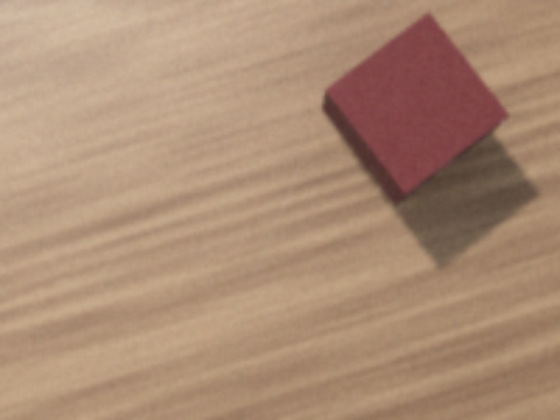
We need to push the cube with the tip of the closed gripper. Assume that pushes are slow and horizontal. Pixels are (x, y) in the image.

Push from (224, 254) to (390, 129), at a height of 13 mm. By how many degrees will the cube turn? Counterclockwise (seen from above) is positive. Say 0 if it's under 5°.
0
